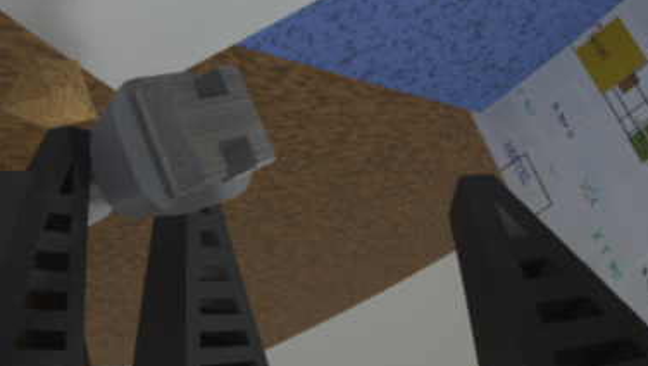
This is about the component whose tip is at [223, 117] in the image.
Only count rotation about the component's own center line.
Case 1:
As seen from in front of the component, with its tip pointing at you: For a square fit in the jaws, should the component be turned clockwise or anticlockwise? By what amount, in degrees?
20° clockwise
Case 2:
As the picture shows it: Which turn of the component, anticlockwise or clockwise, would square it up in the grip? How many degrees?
20° clockwise
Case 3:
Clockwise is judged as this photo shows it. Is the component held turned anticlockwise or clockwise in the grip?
Anticlockwise
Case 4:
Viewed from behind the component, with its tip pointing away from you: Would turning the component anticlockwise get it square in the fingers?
Yes
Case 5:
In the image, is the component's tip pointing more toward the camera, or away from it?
Toward
